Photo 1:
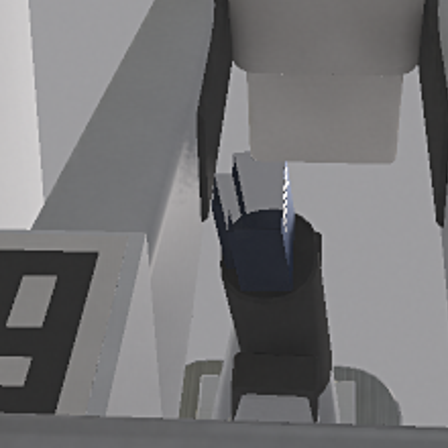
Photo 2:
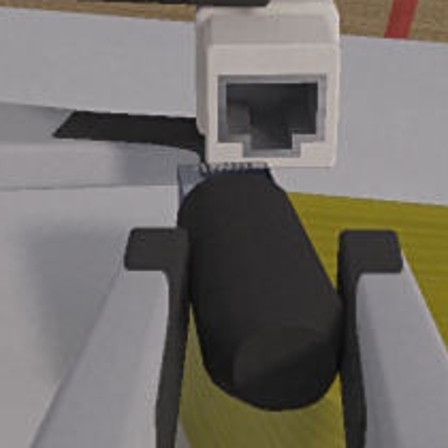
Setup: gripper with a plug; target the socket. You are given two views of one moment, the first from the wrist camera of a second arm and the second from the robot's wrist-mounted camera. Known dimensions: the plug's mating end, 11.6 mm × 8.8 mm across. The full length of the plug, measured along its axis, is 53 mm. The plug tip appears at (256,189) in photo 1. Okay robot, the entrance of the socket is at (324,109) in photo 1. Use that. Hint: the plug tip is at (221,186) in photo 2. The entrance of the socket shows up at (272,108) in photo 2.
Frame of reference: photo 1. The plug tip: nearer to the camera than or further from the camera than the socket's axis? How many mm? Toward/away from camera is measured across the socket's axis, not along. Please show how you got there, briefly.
Photo 1: tip at (256,189), socket at (324,109)
Photo 2: tip at (221,186), socket at (272,108)
Let g be the gap along the axis, d the offset away from photo 1's camera, and s the offset to the right in photo 1
s ≈ -8.4 mm
In photo 1 it looks 10.0 mm out along the axis: 0.69 g - 0.73 d - 0.03 s = 10.0
In photo 2 it looks -8.1 mm across the axis (right is positive): 0.98 d + 0.21 s = -8.1
Solving: g = 7.3 mm, d = -6.5 mm
So: Nearer, 6.5 mm
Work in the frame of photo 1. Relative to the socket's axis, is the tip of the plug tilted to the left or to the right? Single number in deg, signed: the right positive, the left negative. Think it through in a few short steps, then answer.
Tip at (256,189)
30 mm back along its center line: (279,307)
If it were straight, that would be at (262,325)
The difference has a component of 16.3 px to the right
At about 7.03 px/mm, that's 16.3 / 7.03 = 2.3 mm
Its rear end leans asin(2.3 / 30) = 4° that way, so its tip points to the left
So: -4
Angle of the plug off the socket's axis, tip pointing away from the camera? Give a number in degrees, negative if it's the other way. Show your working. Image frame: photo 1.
Tip at (256,189)
30 mm back along its center line: (279,307)
If it were straight, that would be at (262,325)
The difference has a component of 17.3 px further from the camera
At about 6.14 px/mm, that's 17.3 / 6.14 = 2.8 mm
Its rear end leans asin(2.8 / 30) = 5° that way, so its tip points nearer to the camera
So: -5
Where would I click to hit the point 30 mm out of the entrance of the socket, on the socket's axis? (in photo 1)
(321,255)
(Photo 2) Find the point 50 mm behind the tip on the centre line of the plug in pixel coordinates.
(279,353)
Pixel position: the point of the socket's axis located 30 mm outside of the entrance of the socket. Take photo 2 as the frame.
(285,196)
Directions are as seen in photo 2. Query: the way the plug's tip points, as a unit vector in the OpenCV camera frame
[-0.10, -0.42, 0.90]
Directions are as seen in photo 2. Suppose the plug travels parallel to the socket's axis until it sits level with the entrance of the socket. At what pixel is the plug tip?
(220,166)
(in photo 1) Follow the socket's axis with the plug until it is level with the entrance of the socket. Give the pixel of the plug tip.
(255,150)
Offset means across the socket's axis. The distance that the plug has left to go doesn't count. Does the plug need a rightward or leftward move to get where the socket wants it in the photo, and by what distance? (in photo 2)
Rightward, 7.6 mm
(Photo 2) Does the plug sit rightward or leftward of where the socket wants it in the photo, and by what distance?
Leftward, 7.6 mm
